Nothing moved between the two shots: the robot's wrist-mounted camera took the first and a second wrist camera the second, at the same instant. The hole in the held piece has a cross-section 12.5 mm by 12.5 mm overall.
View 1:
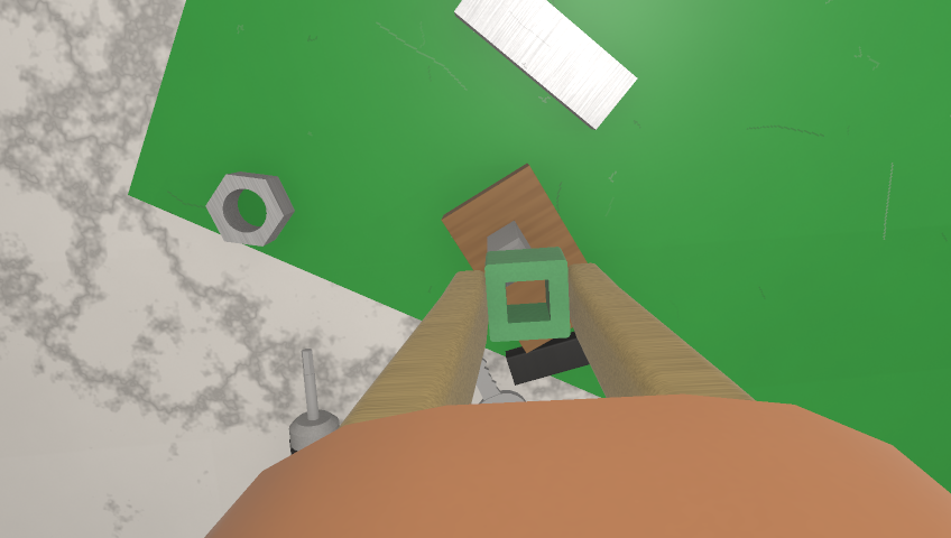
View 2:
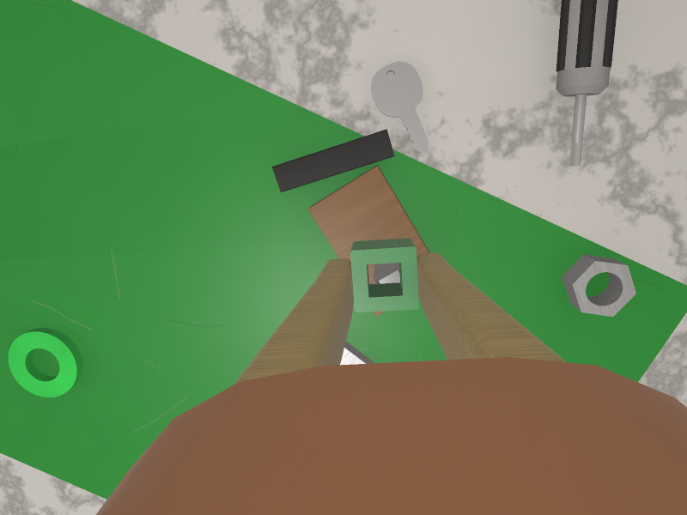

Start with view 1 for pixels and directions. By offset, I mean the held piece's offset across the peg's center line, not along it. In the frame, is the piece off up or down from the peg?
down
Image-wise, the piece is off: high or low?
Low
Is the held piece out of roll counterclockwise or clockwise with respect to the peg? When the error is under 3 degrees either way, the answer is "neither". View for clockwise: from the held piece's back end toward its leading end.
clockwise
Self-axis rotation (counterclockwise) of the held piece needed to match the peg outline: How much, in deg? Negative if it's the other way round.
27
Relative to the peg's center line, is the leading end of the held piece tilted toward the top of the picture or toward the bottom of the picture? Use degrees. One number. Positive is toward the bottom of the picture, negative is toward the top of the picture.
-1
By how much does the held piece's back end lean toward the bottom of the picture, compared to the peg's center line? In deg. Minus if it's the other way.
1
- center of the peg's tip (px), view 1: (512, 263)
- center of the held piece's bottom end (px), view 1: (525, 284)
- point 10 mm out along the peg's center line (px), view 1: (514, 271)
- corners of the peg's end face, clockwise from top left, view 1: (493, 259), (517, 244), (531, 268), (508, 282)
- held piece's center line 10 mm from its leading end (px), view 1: (526, 294)
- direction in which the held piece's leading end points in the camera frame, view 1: [0.04, -0.25, 0.97]
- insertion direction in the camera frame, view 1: [0.02, -0.24, 0.97]
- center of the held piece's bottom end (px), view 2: (383, 268)
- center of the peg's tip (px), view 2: (393, 284)
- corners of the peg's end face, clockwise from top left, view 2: (378, 280), (397, 270), (408, 288), (389, 298)
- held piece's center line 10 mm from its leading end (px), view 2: (384, 274)
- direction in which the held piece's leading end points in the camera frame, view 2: [0.06, -0.22, 0.97]
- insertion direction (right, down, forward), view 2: [0.08, -0.24, 0.97]
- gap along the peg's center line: 0.0005 m
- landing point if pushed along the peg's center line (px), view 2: (383, 268)
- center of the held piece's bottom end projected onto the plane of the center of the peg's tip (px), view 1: (525, 284)
